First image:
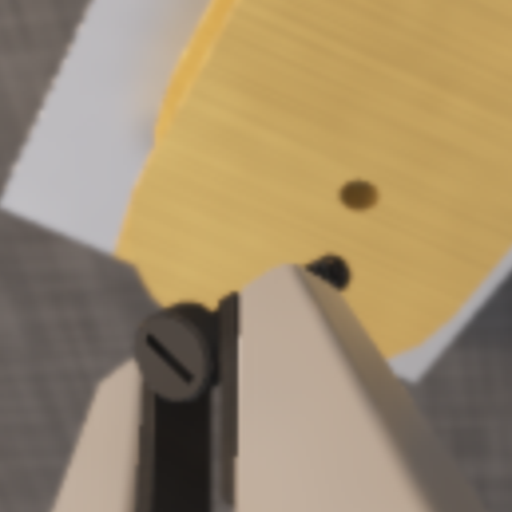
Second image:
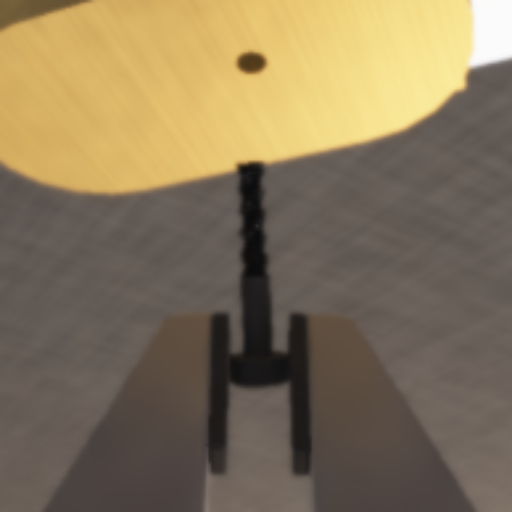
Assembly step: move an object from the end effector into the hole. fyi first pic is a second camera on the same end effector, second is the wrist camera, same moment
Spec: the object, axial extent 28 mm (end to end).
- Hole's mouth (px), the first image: (358, 195)
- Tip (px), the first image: (333, 273)
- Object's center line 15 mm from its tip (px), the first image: (254, 314)
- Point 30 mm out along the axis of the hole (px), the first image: (344, 406)
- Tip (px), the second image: (250, 162)
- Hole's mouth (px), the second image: (251, 63)
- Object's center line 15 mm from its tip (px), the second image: (255, 280)
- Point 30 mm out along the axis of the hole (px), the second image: (250, 252)
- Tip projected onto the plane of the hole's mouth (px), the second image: (250, 77)
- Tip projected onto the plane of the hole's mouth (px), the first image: (342, 179)
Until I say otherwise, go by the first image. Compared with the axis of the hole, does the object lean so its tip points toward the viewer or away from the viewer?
Away
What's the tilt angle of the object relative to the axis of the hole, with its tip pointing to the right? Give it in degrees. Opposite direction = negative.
26
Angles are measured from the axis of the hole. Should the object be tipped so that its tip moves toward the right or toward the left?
Its tip should move toward the left.
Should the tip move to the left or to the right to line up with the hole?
Right
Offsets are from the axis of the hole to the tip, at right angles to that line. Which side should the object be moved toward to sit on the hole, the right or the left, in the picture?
right
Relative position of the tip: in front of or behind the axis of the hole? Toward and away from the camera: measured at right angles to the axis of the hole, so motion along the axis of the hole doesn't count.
In front
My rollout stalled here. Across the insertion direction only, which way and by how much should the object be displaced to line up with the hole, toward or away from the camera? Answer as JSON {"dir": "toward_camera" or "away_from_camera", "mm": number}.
{"dir": "away_from_camera", "mm": 2.0}
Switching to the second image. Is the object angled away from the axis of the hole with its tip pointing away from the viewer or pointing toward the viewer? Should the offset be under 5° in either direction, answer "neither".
Toward
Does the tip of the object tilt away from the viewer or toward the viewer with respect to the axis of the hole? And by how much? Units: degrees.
Toward, 35°
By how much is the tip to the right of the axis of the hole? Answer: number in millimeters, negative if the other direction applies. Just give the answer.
-0.1
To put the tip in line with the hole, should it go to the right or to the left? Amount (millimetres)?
Right, 0.1 mm
